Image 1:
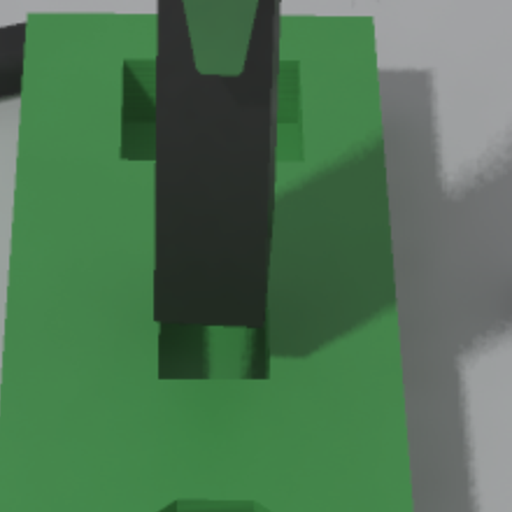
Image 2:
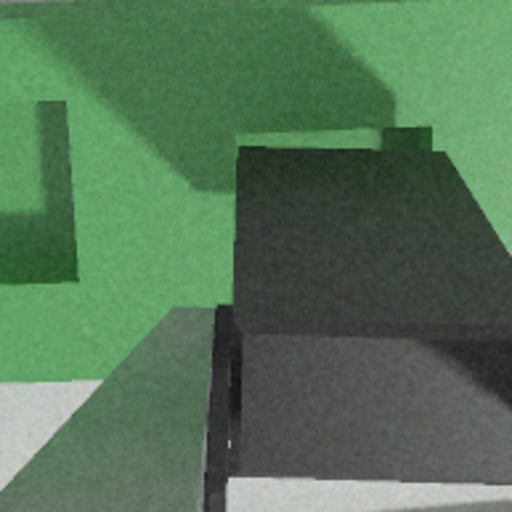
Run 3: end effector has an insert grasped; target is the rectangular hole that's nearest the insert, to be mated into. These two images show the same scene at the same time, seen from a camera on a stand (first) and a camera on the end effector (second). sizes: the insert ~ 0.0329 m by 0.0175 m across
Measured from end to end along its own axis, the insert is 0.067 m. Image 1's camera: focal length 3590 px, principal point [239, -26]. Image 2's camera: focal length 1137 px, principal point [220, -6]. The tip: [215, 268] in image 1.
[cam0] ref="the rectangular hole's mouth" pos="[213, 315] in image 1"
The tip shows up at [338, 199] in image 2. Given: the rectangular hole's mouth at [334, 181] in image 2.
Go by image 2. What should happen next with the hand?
Roll the insert 4° counterclockwise, as seen from its back end. Then slide it straight in.
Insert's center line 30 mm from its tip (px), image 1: [218, 115]
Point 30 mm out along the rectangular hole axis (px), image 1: [217, 165]
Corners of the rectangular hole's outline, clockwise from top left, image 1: [159, 254], [266, 256], [270, 379], [158, 378]
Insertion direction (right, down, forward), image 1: [-0.02, 0.85, 0.53]
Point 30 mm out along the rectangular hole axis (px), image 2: [350, 245]
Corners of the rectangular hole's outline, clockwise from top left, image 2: [233, 134], [431, 126], [434, 228], [238, 236]
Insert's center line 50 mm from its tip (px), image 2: [372, 335]
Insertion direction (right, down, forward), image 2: [0.02, -0.14, 0.99]
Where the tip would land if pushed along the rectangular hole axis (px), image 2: [334, 181]
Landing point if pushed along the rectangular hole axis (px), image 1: [214, 315]
